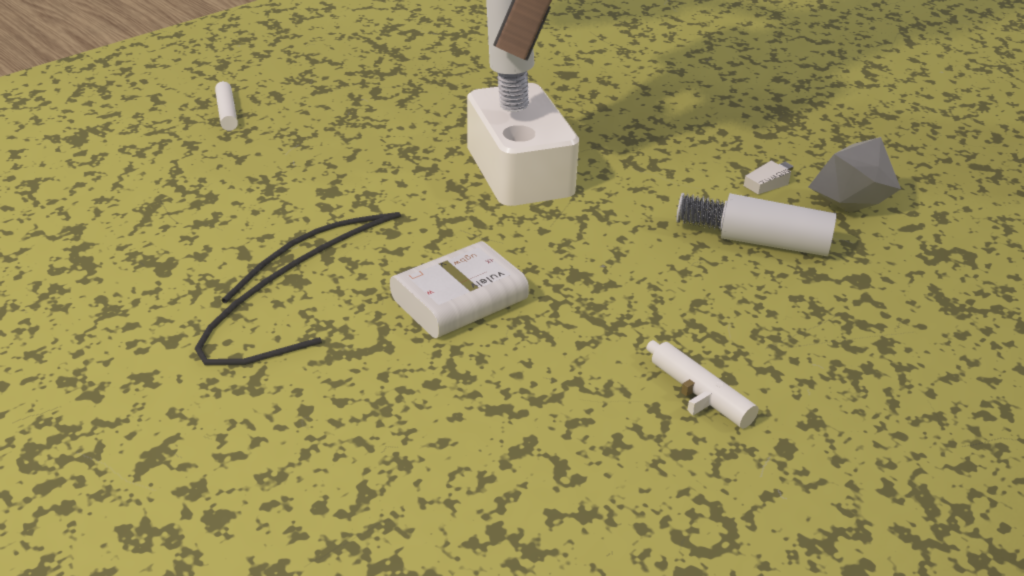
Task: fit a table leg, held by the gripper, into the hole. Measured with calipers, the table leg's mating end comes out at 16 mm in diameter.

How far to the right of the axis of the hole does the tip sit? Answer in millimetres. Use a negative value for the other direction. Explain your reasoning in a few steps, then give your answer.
Tip at [514, 105], hole at [519, 133]
Gap along the axis ≈ 8.1 mm
Pushed straight in, it lands at [513, 118]
Its miss has a component of 5.8 px to the left
Scale that way ≈ 1.9 px/mm
Offset = 5.8 / 1.9 = 3.1 mm
So: -3.1
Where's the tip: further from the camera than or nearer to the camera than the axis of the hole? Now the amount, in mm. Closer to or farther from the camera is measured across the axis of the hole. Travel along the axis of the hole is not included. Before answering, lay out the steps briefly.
Tip at [514, 105], hole at [519, 133]
Gap along the axis ≈ 8.1 mm
Pushed straight in, it lands at [513, 118]
Its miss has a component of 14.2 px further from the camera
Scale that way ≈ 0.93 px/mm
Offset = 14.2 / 0.93 = 15.3 mm
So: 15.3 mm further
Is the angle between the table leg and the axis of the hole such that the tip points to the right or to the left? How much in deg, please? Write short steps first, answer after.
Tip at [514, 105]
50 mm back along its center line: [509, 15]
If it were straight, that would be at [517, 15]
The difference has a component of 7.9 px to the left
At about 2.0 px/mm, that's 7.9 / 2.0 = 4.0 mm
Its upper end leans asin(4.0 / 50) = 5° that way, so its tip points to the right
So: 5 degrees right
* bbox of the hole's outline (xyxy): [502, 125, 535, 141]
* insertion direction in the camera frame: [-0.03, 0.80, 0.61]
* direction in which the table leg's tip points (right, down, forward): [0.05, 0.80, 0.60]
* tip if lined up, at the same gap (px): [519, 119]
